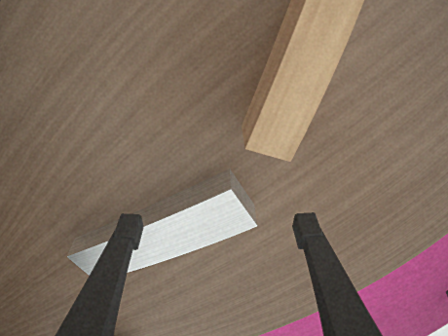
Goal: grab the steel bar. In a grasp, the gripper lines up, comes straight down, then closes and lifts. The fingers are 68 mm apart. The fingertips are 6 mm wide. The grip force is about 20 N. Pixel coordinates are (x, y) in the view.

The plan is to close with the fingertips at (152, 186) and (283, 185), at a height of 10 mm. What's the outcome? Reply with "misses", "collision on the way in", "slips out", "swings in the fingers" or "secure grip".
slips out
